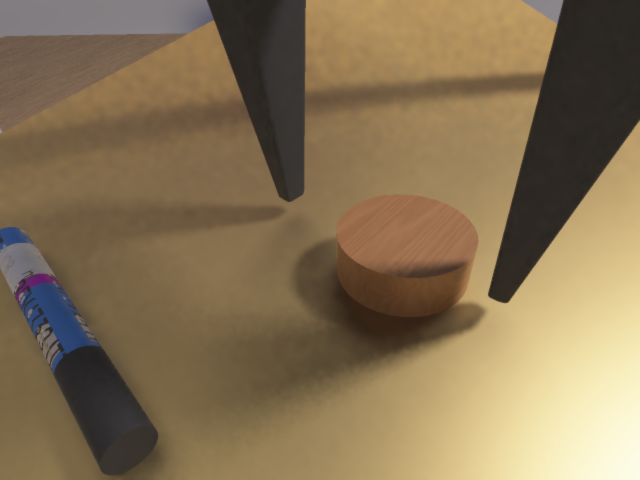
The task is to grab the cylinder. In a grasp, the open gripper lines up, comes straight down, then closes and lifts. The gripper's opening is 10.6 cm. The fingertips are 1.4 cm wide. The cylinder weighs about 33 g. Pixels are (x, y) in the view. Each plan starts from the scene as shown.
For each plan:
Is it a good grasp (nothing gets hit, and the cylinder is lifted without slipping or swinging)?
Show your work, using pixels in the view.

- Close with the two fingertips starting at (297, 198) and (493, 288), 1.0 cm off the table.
Way in: clear.
The fingers overlap it by 1.1 cm from their tips.
Width at the pads: 5.7 cm
Once gripped, the pads press on it head-on.
Weight: about 33 g
Center of mass: (403, 250), 0.3 cm horizontally from the middle of where it's gripped
The pads can hold that.
Answer: Yes.

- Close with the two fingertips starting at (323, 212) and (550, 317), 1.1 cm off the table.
Way in: clear.
The fingers overlap it by 1.0 cm from their tips.
Width at the pads: 5.7 cm
Once gripped, the pads press on it head-on.
Weight: about 33 g
Center of mass: (403, 250), 0.1 cm horizontally from the middle of where it's gripped
The pads can hold that.
Answer: Yes.

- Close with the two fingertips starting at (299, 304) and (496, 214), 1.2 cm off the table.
Way in: clear.
The fingers overlap it by 0.9 cm from their tips.
Width at the pads: 5.7 cm
Once gripped, the pads press on it head-on.
Weight: about 33 g
Center of mass: (403, 250), 0.5 cm horizontally from the middle of where it's gripped
The pads can hold that.
Answer: Yes.
